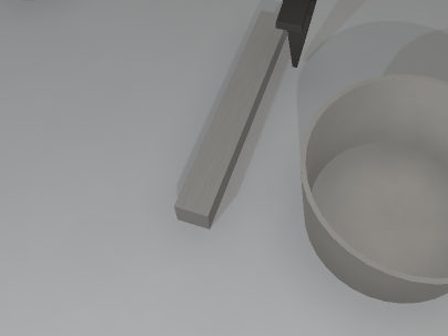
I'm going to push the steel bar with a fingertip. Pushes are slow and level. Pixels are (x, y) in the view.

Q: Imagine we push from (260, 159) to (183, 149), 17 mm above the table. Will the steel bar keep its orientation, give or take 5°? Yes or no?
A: No
